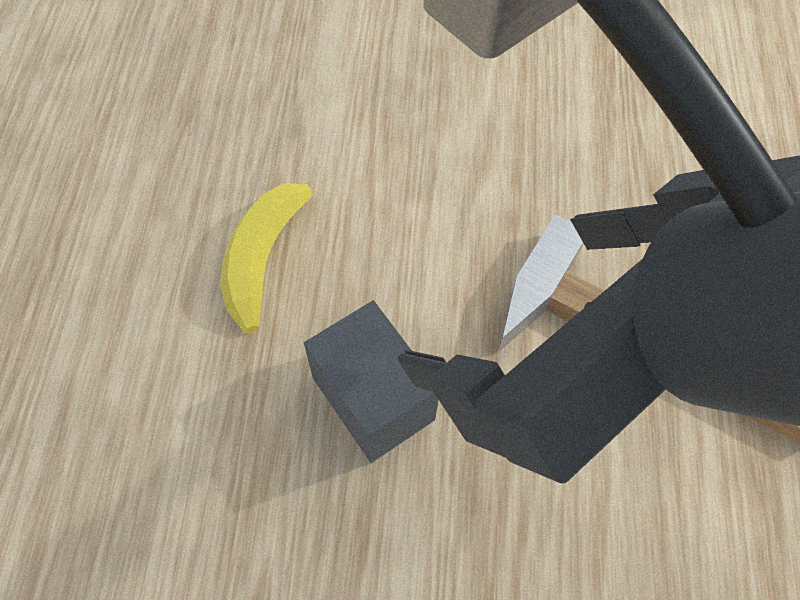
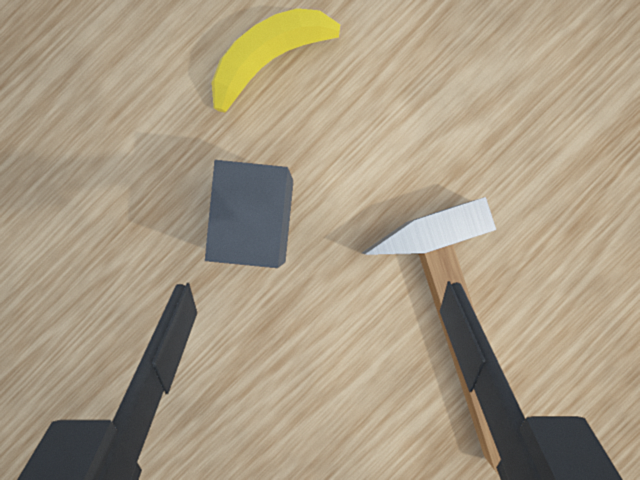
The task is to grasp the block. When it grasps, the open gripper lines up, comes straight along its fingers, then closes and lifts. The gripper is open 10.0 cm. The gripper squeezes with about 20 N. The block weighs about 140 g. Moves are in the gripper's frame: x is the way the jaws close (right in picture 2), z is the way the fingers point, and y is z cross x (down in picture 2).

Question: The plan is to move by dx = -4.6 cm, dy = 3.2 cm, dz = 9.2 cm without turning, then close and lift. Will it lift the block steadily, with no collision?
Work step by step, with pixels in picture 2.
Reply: Open fingertips: (171, 234) and (323, 234)
Their height above the table: 4.2 cm
Way in: clear.
The fingers overlap it by 2.1 cm from their tips.
Width at the pads: 4.8 cm
Once gripped, the pads press on it head-on.
Weight: about 140 g
Center of mass: (253, 216)
The pads can hold that.
Answer: Yes.
